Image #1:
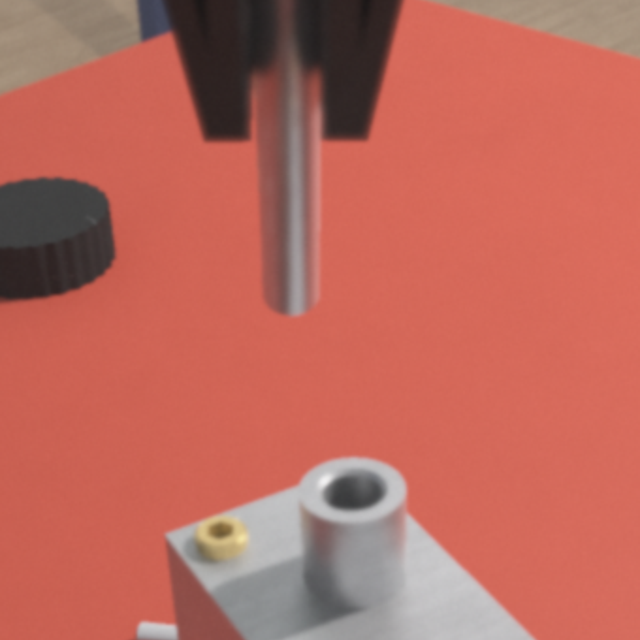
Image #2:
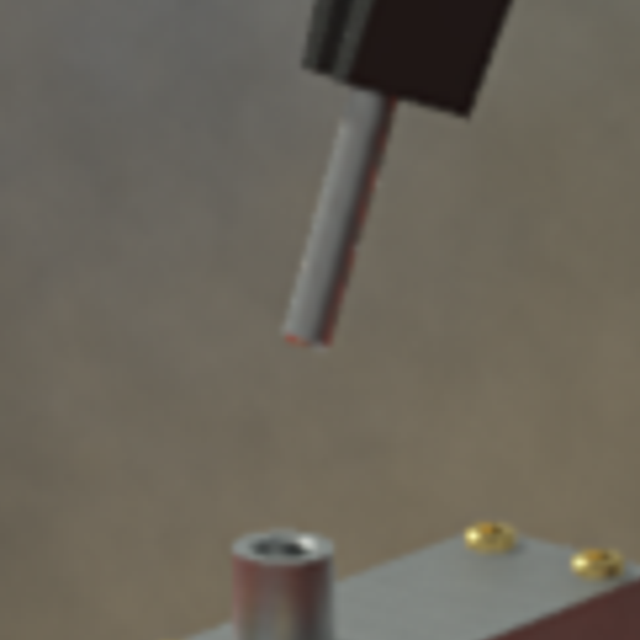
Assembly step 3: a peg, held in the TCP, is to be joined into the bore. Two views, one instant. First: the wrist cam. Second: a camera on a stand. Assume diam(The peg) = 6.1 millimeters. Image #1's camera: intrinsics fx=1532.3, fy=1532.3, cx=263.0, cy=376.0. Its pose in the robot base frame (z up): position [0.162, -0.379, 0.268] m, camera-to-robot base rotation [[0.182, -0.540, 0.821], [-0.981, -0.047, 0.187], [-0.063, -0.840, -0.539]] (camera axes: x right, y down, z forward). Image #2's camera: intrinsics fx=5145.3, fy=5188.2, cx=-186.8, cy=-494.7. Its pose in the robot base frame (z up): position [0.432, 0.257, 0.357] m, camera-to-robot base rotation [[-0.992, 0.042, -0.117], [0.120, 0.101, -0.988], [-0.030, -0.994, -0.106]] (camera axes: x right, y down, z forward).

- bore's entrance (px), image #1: x=352, y=489
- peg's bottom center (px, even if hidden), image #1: x=290, y=298
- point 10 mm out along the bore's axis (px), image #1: x=349, y=419
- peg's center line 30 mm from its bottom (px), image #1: x=287, y=85
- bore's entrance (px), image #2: x=282, y=546
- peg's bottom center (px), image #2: x=305, y=344
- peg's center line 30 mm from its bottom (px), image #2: x=371, y=107
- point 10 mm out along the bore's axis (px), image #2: x=281, y=468
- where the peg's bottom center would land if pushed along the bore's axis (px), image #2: x=310, y=559
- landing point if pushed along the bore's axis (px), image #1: x=303, y=497

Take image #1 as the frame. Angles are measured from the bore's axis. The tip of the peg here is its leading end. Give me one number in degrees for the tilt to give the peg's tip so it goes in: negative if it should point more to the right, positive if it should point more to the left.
-2.0°

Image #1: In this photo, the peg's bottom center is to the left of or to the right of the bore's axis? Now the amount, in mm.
left, 5.8 mm

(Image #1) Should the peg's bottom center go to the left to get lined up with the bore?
no

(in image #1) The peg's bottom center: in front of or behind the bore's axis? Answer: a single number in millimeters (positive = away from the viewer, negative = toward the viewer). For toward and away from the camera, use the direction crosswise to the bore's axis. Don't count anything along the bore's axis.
-1.2

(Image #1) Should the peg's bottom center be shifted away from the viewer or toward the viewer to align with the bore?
away

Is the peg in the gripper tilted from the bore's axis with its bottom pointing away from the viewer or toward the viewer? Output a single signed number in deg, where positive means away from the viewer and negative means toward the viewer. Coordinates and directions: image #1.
+19.1

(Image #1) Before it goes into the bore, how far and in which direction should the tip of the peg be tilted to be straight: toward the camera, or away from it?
19.1° toward the camera

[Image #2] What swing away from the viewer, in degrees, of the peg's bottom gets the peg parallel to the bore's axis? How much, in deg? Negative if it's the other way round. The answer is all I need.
+9.3

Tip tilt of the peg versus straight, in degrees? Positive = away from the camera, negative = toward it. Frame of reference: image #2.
-9.3°
